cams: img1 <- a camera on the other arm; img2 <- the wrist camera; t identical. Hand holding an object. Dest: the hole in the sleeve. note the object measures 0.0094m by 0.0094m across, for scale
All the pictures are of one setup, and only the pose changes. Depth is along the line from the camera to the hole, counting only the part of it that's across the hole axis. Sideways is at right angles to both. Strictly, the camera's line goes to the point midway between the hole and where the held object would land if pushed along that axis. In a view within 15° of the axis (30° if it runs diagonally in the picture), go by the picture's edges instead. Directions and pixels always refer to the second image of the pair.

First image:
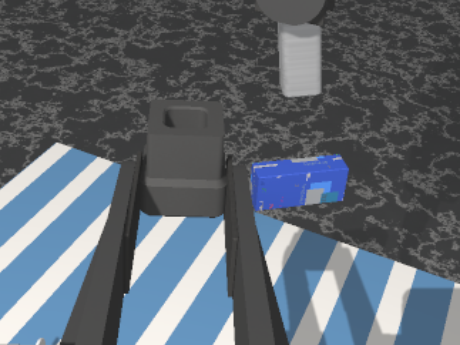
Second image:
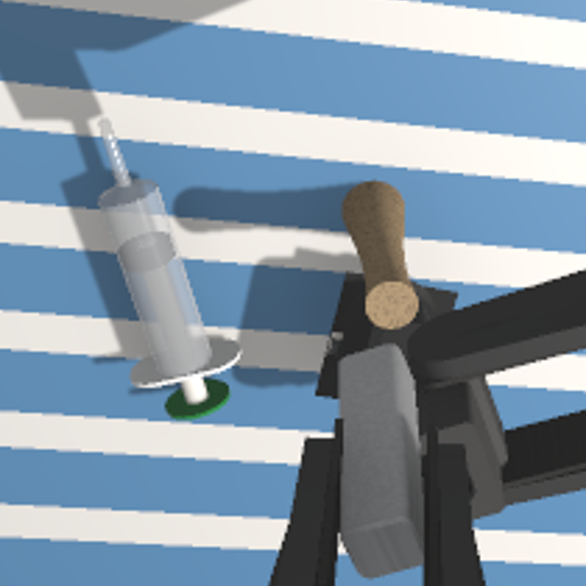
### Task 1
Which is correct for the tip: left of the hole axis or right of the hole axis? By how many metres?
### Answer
Left, 0.0087 m
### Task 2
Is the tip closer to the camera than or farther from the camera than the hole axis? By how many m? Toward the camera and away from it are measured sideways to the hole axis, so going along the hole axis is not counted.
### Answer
Closer, 0.0267 m
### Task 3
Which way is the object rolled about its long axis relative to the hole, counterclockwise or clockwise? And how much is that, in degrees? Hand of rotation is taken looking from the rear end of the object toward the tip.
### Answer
0 deg
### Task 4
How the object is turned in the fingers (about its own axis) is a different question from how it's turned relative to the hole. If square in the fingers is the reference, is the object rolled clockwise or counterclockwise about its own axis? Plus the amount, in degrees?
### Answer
Counterclockwise, 21 deg
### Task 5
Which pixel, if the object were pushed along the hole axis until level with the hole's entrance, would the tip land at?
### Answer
[377, 341]
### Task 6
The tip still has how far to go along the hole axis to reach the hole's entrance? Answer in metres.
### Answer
0.0091 m

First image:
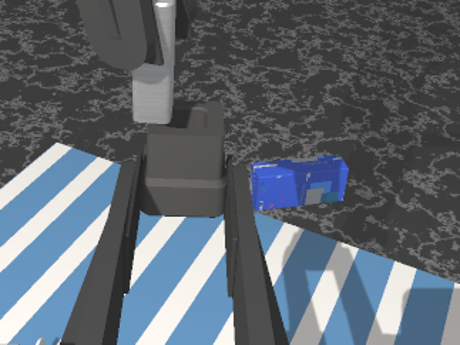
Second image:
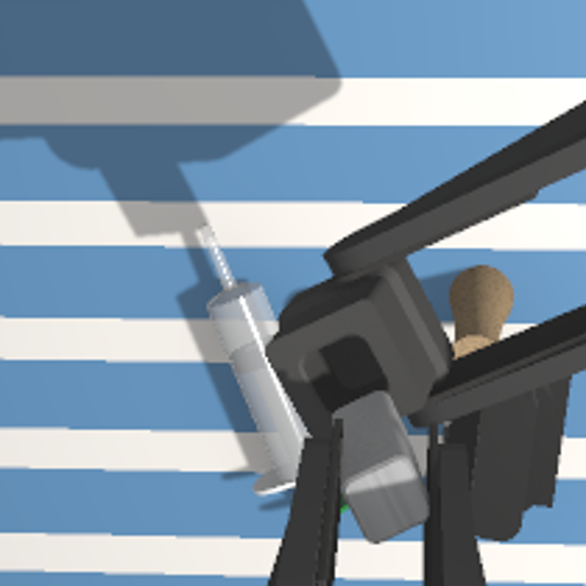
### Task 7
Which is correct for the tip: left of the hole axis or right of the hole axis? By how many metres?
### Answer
Right, 0.0070 m
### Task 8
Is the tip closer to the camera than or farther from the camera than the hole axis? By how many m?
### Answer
Farther, 0.0045 m
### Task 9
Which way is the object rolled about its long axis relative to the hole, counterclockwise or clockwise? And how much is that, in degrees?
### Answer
Clockwise, 2 deg
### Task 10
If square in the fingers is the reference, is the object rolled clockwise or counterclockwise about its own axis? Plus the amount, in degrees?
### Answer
Counterclockwise, 28 deg
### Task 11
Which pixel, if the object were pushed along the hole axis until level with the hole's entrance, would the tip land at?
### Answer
[371, 423]
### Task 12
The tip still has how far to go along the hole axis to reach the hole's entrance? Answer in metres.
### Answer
0.0014 m

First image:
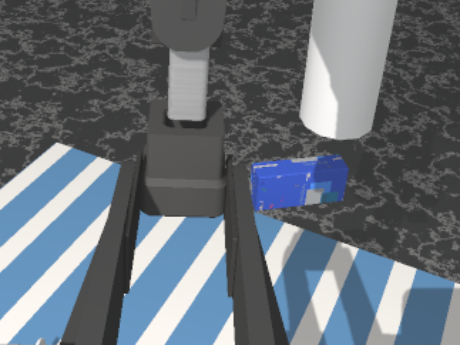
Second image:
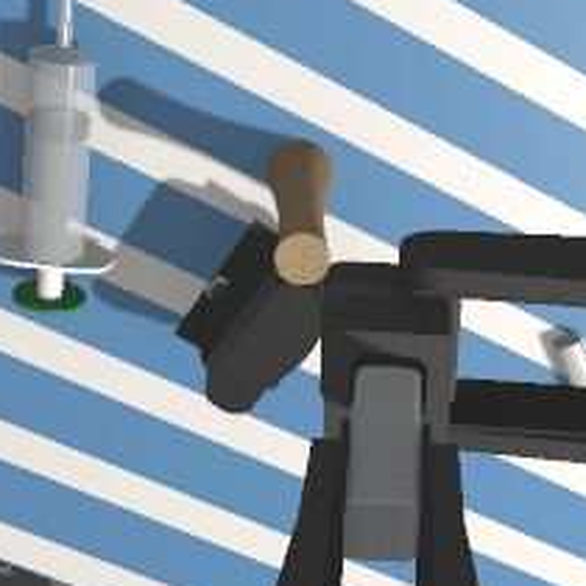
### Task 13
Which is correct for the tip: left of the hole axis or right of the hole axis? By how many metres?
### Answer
0.0000 m
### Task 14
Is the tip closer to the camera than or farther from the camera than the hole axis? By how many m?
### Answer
0.0000 m
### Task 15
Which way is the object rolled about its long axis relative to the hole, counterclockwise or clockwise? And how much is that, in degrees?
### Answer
0 deg
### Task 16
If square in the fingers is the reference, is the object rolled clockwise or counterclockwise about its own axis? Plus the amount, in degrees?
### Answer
0 deg
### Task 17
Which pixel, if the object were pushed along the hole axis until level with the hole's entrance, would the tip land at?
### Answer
[387, 389]
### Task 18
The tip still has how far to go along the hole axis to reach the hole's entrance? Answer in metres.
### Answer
0.0012 m

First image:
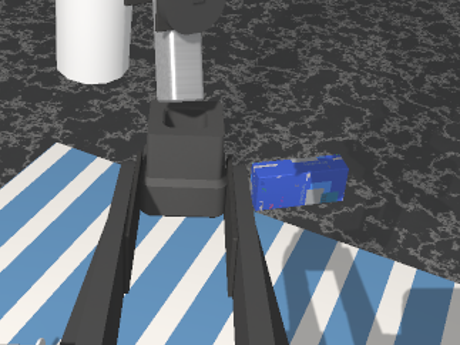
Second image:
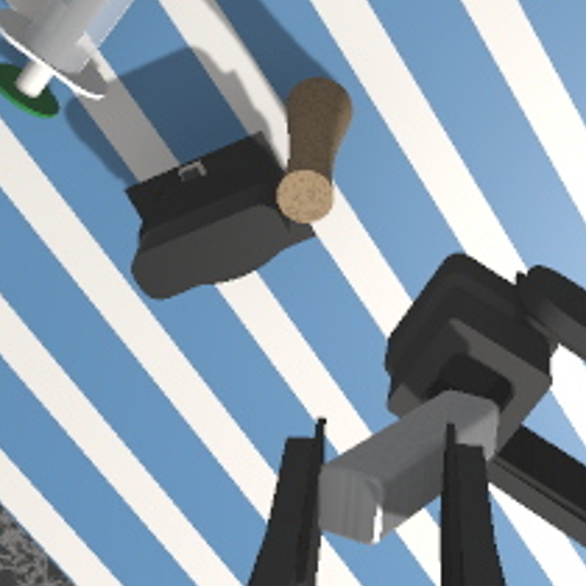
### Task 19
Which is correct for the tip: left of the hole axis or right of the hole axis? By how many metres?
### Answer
Right, 0.0003 m
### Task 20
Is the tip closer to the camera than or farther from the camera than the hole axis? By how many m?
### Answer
Farther, 0.0021 m
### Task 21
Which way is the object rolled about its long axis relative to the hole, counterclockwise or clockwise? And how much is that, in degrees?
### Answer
Counterclockwise, 30 deg
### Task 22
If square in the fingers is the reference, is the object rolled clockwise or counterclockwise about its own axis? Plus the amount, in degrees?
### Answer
Clockwise, 3 deg
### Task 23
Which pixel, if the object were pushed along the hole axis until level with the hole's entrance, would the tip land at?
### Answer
[470, 407]
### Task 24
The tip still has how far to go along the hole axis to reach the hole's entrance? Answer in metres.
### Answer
0.0051 m

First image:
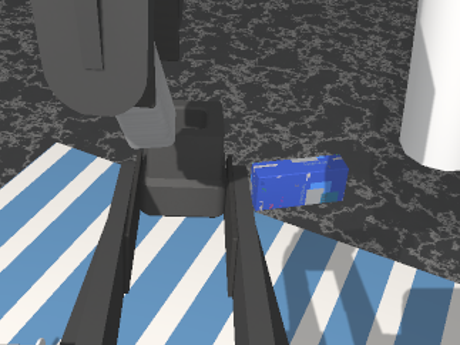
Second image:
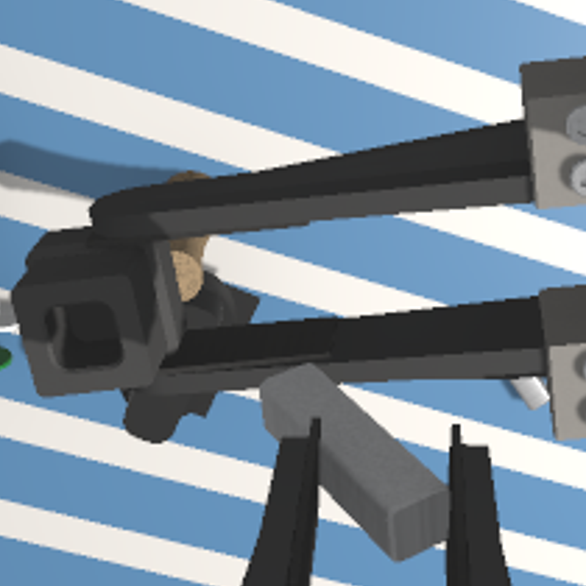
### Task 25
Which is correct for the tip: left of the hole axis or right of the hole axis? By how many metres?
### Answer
Right, 0.0316 m
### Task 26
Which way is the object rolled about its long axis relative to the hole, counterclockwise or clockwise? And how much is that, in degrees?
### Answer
Clockwise, 1 deg
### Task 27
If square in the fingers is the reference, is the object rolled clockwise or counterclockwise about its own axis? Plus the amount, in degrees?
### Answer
Counterclockwise, 8 deg
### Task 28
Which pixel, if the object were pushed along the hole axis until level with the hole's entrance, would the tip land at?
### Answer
[297, 354]
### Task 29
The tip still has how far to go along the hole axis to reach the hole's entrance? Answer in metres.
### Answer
0.0147 m

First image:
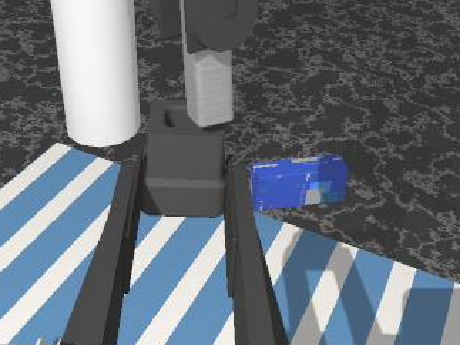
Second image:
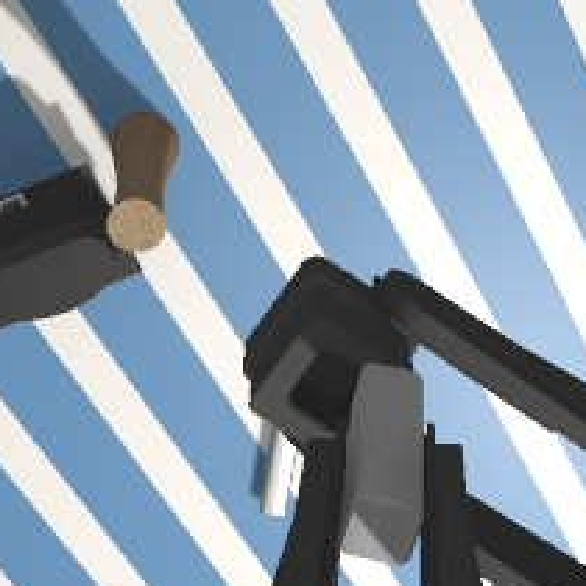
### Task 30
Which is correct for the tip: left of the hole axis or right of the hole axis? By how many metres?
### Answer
Right, 0.0082 m
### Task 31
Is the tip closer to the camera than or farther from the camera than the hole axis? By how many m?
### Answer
Closer, 0.0006 m
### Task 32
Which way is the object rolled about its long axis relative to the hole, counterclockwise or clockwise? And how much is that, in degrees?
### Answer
Counterclockwise, 21 deg
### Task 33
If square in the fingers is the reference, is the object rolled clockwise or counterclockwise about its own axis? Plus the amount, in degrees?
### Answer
Clockwise, 12 deg
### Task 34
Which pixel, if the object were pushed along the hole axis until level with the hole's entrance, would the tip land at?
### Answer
[386, 384]
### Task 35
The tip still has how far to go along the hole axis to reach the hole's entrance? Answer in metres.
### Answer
0.0033 m
